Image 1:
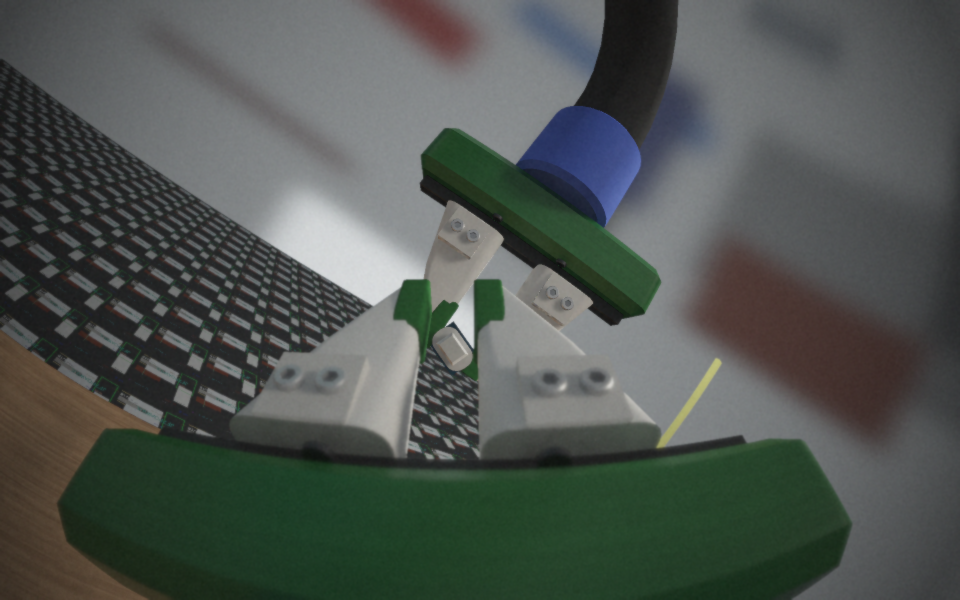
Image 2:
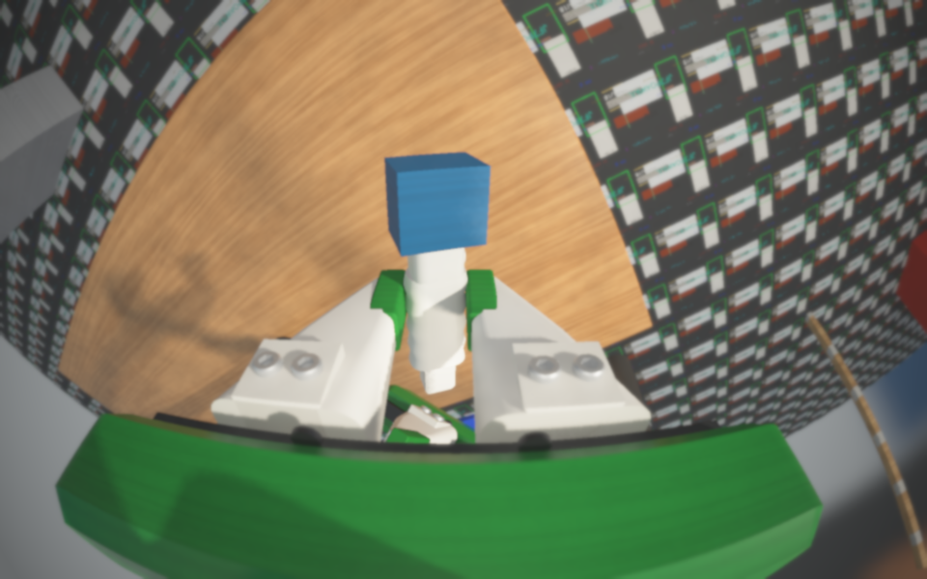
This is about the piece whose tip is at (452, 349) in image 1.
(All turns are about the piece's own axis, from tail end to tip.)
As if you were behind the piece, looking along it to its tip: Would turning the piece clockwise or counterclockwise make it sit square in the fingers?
clockwise
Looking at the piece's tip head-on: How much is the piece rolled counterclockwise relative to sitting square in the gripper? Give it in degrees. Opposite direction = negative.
-19.5
